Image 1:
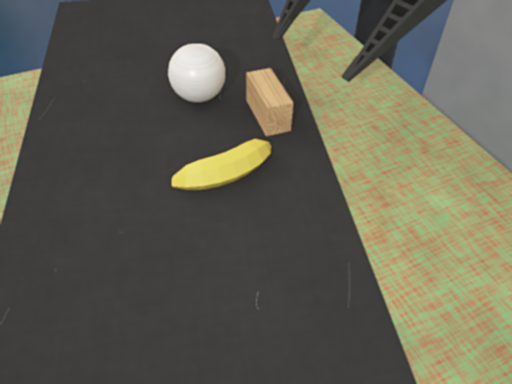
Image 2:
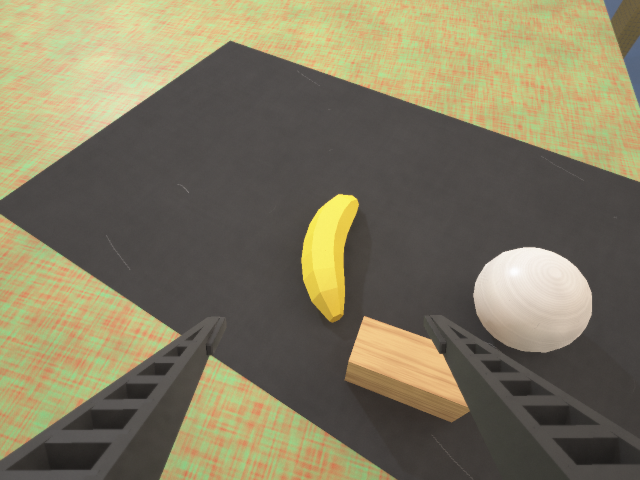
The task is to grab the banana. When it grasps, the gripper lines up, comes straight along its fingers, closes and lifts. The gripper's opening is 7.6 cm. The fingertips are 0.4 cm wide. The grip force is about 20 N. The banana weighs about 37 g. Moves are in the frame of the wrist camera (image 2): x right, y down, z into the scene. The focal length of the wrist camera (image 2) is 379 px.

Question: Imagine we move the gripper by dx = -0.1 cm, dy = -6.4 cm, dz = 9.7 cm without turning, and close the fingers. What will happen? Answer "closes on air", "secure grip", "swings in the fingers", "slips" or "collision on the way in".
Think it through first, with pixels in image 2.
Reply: Open fingertips: (263, 189) and (381, 188)
Their height above the table: 4.6 cm
Way in: clear.
Between the pads: nothing. They close 2.6 cm to the side of it.
Answer: closes on air

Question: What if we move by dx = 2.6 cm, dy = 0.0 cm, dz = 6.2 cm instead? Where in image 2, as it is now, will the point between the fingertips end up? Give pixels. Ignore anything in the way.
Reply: (371, 296)

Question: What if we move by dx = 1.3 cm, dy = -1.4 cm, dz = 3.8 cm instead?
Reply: (351, 275)
